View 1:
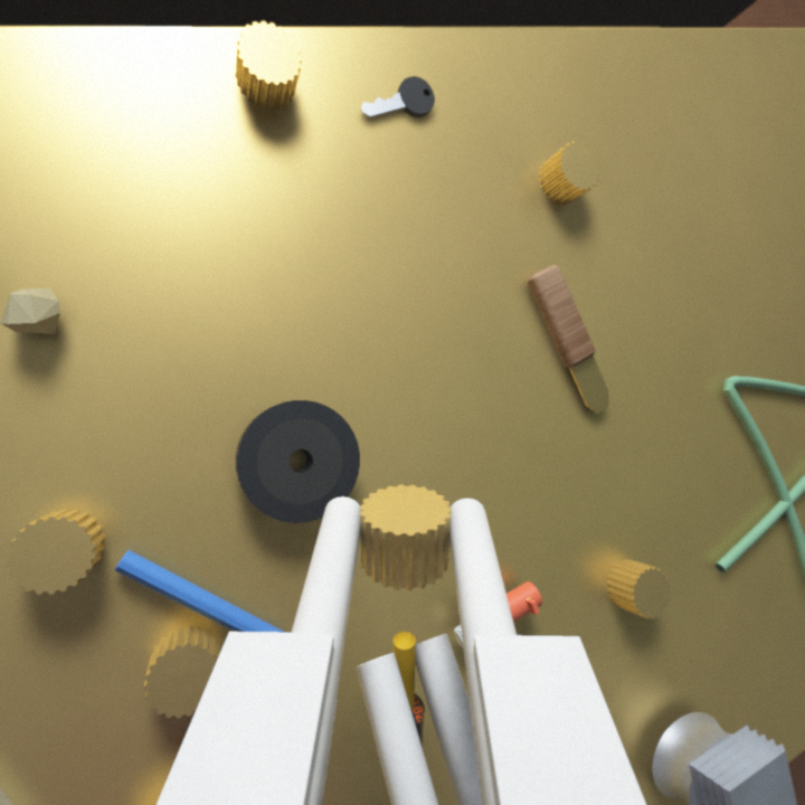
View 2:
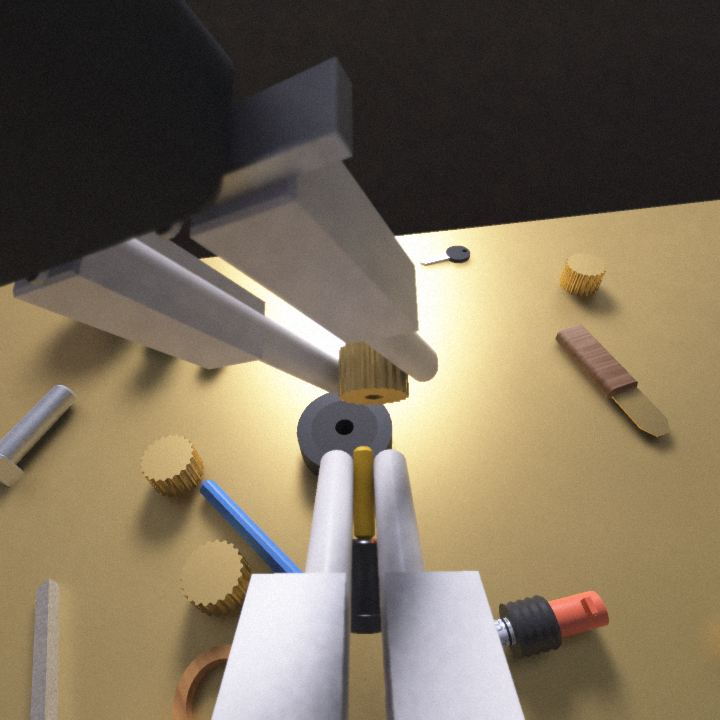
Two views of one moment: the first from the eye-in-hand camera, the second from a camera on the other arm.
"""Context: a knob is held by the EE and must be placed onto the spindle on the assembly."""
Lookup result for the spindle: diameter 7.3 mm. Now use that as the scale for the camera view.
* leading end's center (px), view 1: [405, 560]
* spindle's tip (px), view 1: [404, 636]
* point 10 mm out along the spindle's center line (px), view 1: [404, 612]
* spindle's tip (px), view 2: [363, 447]
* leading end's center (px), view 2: [373, 397]
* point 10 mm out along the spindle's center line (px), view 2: [362, 420]
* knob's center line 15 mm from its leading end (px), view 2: [372, 361]
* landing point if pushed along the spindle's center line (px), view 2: [375, 450]
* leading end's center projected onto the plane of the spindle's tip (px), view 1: [404, 611]

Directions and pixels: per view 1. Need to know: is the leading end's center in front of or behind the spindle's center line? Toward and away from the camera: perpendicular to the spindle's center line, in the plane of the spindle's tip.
behind

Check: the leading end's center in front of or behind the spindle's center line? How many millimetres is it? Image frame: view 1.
behind, 10.8 mm

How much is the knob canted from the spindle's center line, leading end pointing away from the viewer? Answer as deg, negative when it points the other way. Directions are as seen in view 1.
0

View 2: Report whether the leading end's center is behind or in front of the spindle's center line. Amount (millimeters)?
behind, 9.9 mm

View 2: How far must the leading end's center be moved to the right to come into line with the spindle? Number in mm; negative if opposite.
-4.4

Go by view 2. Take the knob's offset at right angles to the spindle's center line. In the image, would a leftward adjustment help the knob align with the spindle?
Yes
